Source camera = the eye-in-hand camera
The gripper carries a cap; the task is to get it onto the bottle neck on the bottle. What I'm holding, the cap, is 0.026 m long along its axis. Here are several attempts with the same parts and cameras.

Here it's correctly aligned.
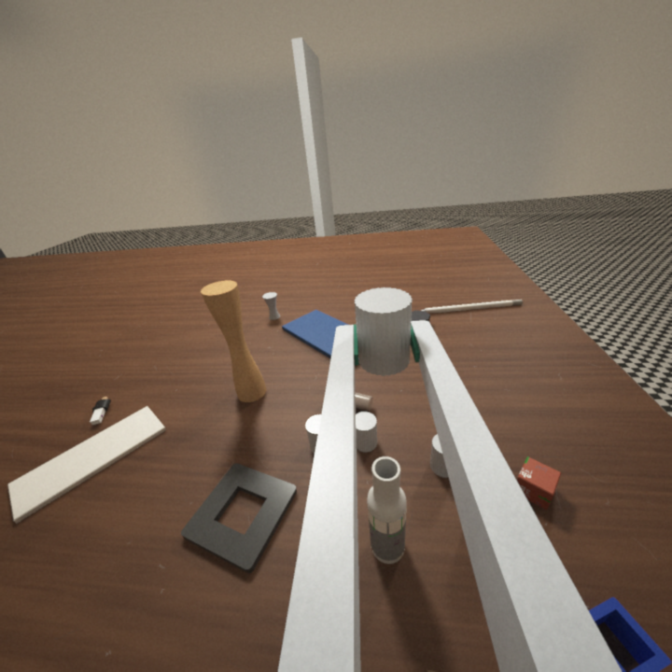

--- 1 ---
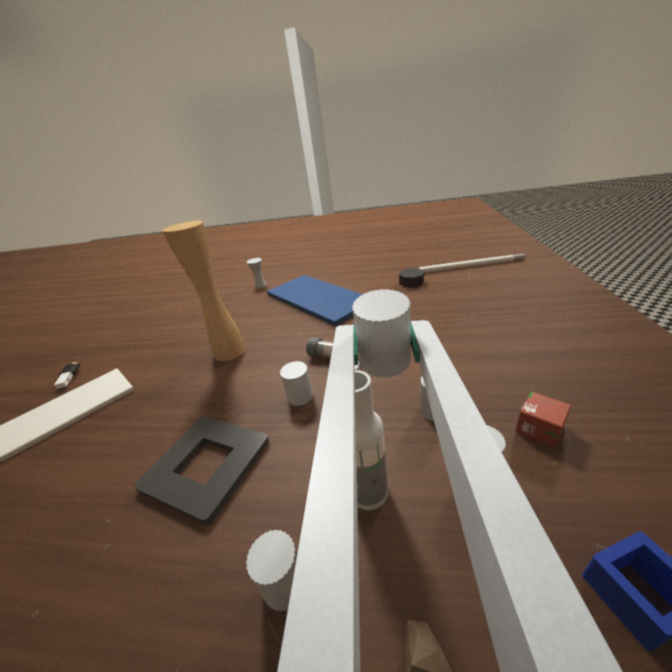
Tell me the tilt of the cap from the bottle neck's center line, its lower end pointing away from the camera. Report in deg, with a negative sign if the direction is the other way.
+6
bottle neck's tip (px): (353, 380)
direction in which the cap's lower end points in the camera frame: [0.15, 0.78, 0.61]

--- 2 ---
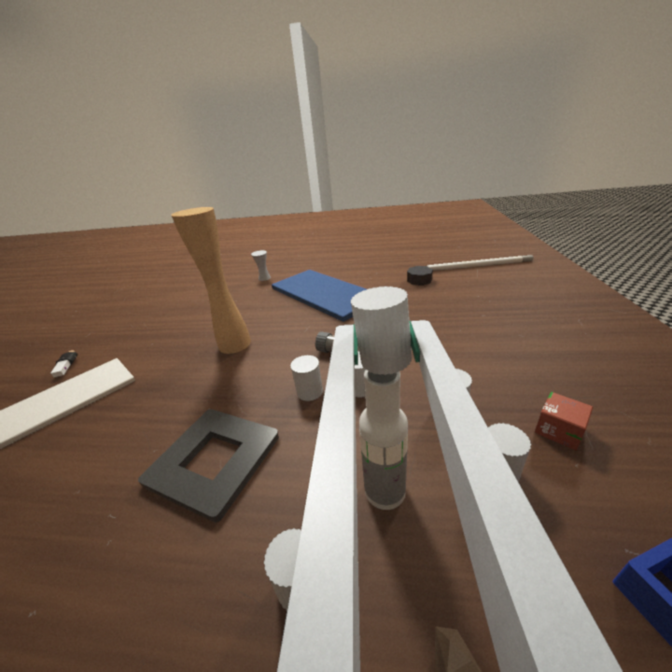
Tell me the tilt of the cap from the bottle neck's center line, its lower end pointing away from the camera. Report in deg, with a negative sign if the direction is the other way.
-3
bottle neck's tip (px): (382, 373)
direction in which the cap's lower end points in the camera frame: [0.17, 0.86, 0.47]

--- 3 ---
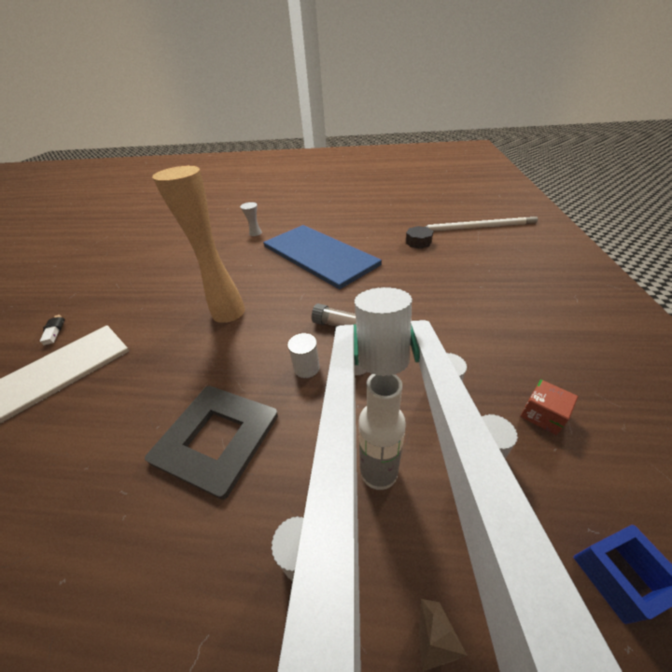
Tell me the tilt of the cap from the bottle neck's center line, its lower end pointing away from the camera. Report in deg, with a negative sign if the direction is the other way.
-10
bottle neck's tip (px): (384, 384)
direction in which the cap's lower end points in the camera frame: [0.10, 0.84, 0.53]

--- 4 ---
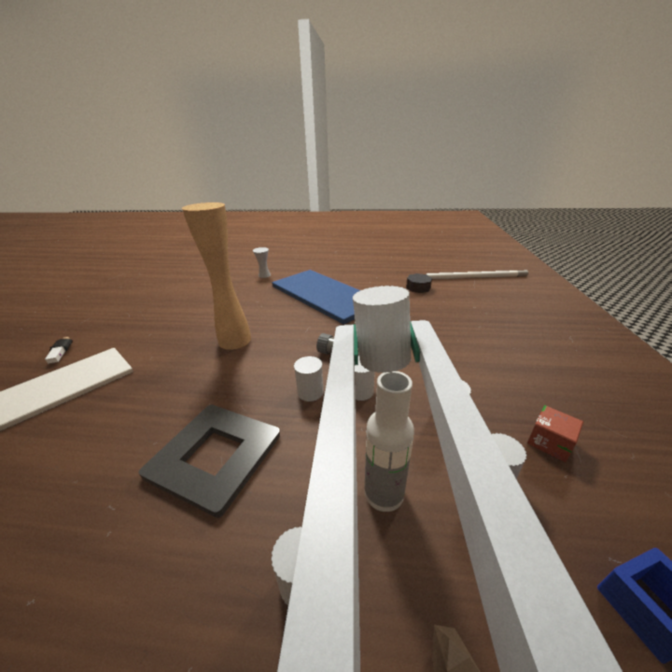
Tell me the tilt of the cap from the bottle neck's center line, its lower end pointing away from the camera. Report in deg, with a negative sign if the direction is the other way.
-6
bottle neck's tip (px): (394, 381)
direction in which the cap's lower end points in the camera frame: [0.13, 0.90, 0.43]
